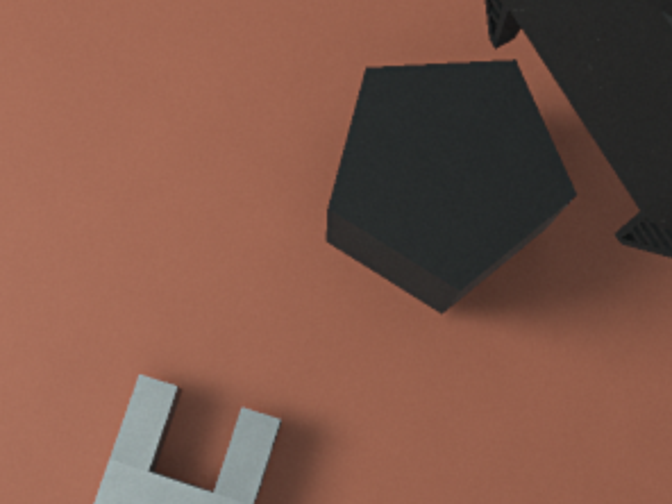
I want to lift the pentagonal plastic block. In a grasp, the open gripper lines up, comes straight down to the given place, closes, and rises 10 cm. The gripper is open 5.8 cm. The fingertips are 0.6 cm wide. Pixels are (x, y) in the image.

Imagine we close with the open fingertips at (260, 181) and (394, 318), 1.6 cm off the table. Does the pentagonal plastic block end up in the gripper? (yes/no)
no
